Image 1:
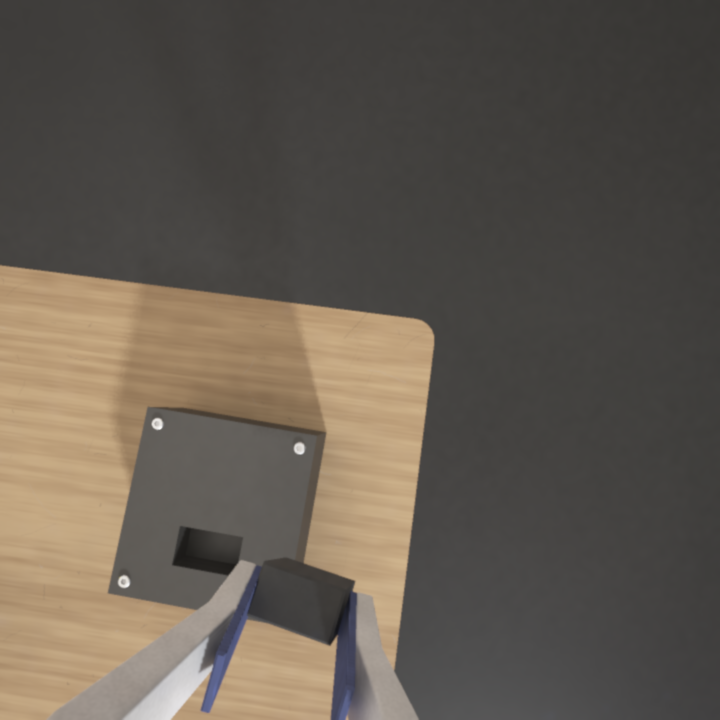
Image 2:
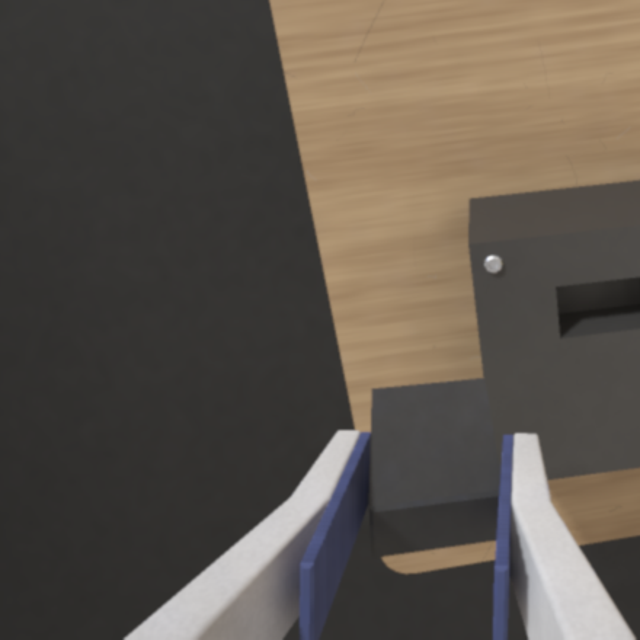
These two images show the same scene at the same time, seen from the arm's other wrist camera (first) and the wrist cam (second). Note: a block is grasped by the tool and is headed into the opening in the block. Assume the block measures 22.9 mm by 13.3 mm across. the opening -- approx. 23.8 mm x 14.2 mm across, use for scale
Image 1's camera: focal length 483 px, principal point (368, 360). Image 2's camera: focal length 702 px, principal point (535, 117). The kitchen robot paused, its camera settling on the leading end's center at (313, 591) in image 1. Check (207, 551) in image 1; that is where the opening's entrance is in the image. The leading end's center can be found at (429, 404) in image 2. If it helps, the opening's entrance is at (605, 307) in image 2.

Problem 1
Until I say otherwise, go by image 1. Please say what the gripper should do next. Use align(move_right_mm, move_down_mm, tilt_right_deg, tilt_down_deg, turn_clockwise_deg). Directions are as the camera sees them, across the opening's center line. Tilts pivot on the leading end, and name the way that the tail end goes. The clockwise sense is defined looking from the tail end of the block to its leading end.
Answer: align(-42.4, -4.3, 3, 14, -7)
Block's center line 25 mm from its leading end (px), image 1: (297, 601)
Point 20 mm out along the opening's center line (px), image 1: (185, 568)
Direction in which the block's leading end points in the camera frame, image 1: [0.07, 0.34, 0.94]
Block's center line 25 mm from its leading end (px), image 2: (436, 514)
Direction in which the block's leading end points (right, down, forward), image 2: [-0.19, -0.42, 0.89]
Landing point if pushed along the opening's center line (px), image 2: (435, 338)
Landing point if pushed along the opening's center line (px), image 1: (323, 564)
